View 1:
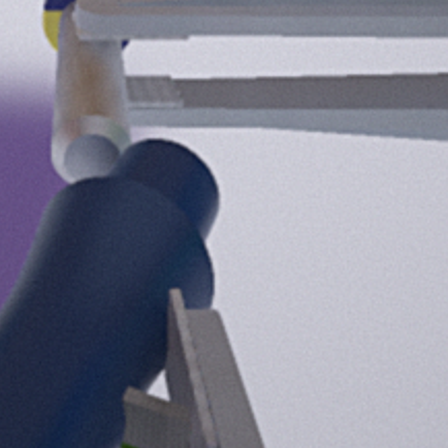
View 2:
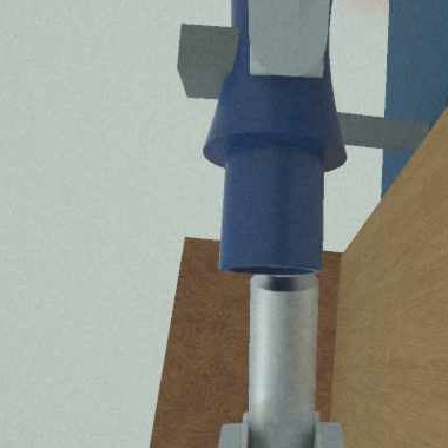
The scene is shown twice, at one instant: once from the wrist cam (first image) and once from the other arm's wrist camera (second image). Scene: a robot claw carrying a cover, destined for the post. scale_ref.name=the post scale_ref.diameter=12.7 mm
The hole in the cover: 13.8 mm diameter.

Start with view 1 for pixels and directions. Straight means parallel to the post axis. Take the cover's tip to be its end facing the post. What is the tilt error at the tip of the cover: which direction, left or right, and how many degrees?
Right, 22°
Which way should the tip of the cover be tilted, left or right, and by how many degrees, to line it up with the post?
Left, 22 degrees
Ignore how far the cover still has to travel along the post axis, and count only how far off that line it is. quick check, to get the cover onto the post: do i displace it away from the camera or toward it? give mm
toward the camera, 4 mm
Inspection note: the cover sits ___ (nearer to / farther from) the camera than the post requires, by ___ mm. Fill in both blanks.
Farther from, 4 mm
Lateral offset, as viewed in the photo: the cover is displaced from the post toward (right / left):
Right
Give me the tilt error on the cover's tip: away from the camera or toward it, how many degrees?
Away from the camera, 5°
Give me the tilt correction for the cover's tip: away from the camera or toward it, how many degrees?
Toward the camera, 5°
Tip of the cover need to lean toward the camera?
Yes
